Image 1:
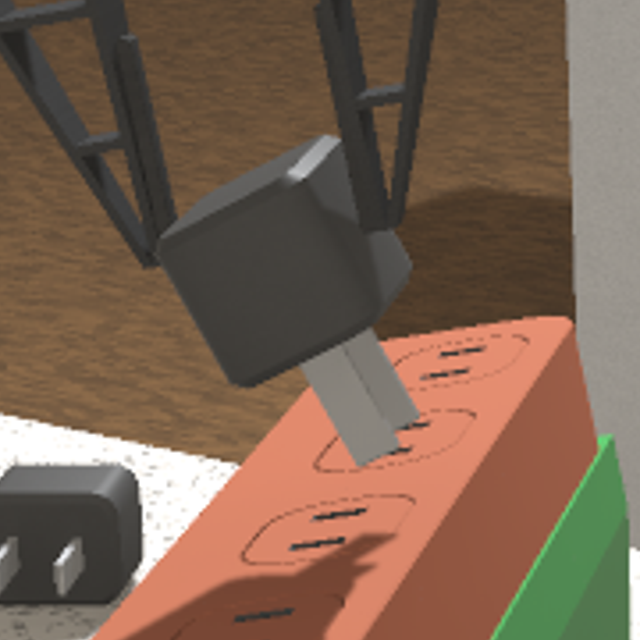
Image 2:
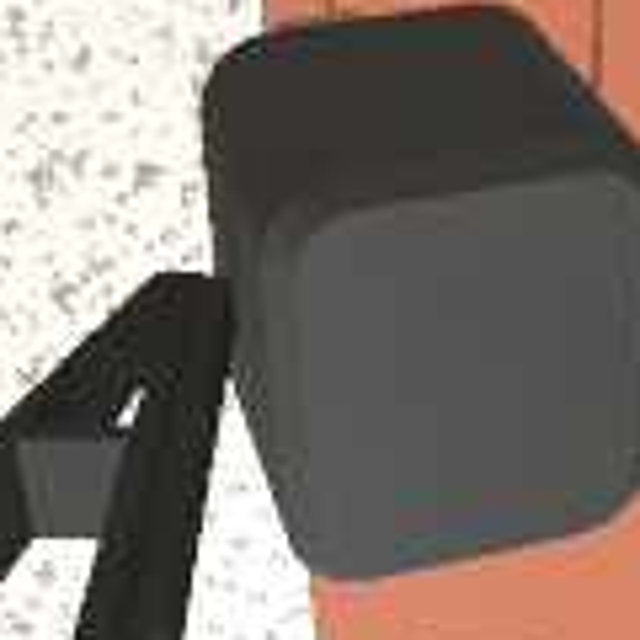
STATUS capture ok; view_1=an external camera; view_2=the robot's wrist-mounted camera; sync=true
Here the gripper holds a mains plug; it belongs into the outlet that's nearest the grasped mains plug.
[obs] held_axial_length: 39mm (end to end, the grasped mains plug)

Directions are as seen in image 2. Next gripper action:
Tilt the mains plug's tail end 17° left and 3° away from the camera, pivoting on its tip. Move the mains plug 10.9 mm right and 1.2 mm towards the camera. Then push it straight in.
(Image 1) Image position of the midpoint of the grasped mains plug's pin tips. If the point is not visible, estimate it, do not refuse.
[390, 442]
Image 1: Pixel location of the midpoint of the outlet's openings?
[328, 529]
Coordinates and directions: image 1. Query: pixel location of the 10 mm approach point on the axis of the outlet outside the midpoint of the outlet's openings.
[312, 458]
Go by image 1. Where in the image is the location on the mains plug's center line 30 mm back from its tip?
[278, 246]
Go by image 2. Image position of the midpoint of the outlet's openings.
[464, 37]
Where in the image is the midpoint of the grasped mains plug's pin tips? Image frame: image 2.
[319, 99]
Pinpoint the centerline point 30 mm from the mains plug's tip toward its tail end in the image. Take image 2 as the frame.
[433, 303]
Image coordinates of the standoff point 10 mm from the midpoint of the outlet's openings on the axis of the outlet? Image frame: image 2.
[465, 93]
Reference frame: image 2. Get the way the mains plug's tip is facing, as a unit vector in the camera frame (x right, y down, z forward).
[-0.30, -0.51, 0.80]
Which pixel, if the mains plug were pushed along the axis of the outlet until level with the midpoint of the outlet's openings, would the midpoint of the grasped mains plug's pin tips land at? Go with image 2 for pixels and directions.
[328, 40]
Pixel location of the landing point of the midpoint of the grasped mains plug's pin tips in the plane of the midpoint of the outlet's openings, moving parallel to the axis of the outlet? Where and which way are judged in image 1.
[407, 517]
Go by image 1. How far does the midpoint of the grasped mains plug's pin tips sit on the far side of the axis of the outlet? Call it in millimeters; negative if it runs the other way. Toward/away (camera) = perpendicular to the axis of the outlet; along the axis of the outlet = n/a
-3.0
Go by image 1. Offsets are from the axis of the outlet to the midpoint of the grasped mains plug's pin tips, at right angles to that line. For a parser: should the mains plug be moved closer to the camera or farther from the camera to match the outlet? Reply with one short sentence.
It should be moved farther from the camera.
